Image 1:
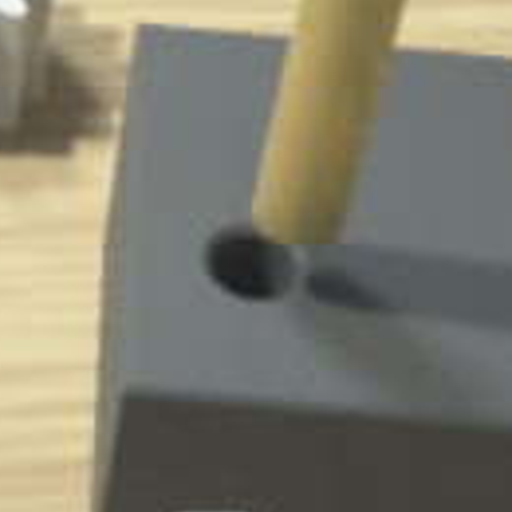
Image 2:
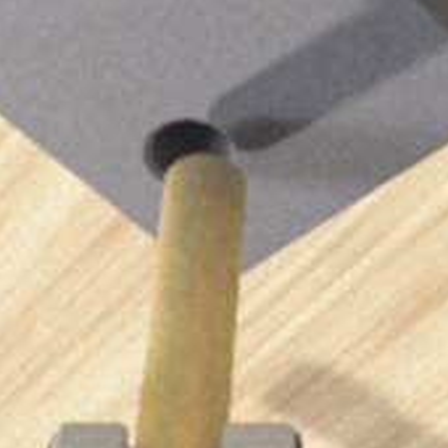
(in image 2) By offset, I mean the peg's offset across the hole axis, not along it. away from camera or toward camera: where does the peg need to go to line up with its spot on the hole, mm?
away from camera, 2.1 mm

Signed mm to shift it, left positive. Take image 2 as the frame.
2.1 mm

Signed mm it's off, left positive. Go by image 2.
-2.1 mm

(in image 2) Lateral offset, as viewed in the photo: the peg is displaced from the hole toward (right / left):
Right
